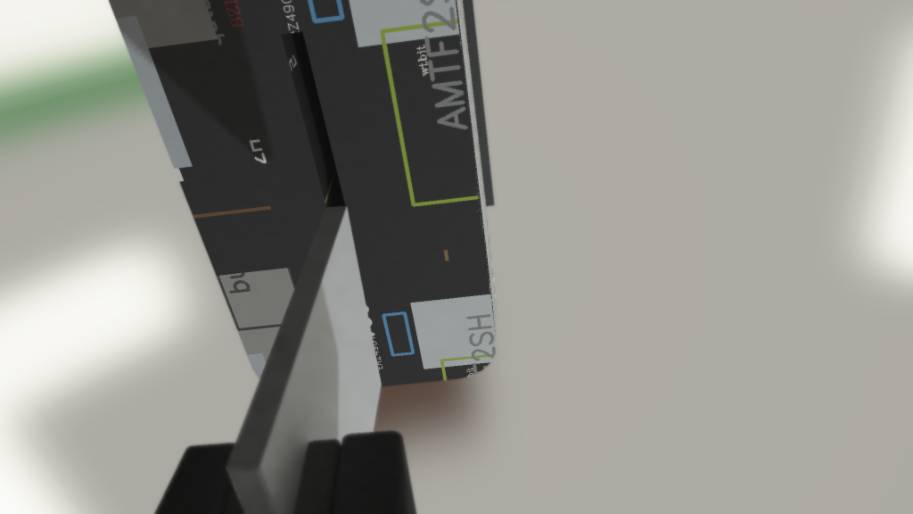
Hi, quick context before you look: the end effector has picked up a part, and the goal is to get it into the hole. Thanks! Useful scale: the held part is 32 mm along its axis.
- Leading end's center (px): (356, 302)
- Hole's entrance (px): (316, 129)
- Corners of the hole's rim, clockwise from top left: (280, 34), (302, 31), (346, 211), (328, 213)
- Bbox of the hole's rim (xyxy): [280, 31, 346, 213]
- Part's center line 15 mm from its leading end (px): (330, 403)
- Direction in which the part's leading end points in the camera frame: [0.03, -0.55, 0.83]
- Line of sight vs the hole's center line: 25.2 degrees
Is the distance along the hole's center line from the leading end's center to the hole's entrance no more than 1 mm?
No
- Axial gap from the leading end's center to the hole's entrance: 22.4 mm
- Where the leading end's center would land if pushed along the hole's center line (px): (374, 201)
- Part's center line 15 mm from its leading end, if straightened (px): (338, 403)
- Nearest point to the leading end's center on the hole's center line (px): (281, 219)
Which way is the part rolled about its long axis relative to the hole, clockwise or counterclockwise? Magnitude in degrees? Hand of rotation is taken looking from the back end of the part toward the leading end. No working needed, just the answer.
Clockwise, 2.4 degrees
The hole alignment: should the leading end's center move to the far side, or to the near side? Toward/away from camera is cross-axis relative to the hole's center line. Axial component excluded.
Near side
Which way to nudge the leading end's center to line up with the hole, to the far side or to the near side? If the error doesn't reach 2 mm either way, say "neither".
Near side
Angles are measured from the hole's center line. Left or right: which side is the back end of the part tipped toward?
Left
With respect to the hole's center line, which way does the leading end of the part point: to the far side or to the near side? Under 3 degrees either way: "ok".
ok
